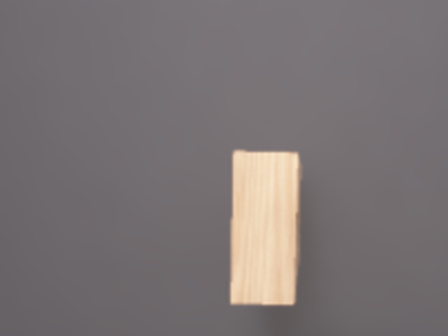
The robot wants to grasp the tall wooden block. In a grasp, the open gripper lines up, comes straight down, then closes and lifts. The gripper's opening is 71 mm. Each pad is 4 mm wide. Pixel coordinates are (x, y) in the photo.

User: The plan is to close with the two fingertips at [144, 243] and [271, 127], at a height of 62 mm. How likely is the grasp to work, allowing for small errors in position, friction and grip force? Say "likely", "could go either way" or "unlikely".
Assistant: unlikely
